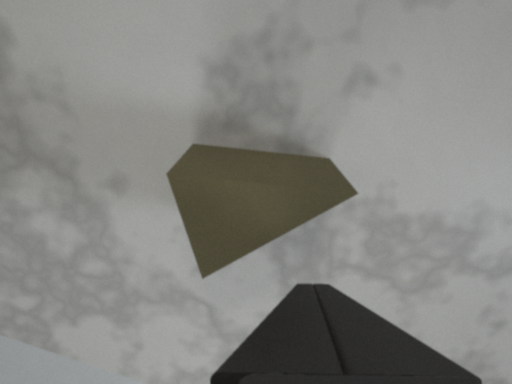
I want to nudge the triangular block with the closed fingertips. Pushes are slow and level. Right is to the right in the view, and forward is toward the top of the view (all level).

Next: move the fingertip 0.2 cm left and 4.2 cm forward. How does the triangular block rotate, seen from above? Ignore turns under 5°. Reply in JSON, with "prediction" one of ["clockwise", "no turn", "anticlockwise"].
{"prediction": "anticlockwise"}

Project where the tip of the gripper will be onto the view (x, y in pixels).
(315, 183)
